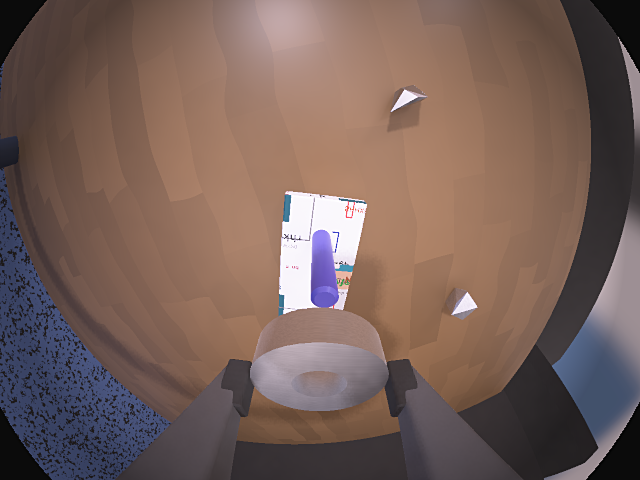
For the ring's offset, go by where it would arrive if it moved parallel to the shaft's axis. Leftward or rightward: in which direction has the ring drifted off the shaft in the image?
Leftward
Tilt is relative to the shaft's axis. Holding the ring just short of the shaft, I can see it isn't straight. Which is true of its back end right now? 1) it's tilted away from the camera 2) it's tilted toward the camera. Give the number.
2
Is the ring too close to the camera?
Yes.
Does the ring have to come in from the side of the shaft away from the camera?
No
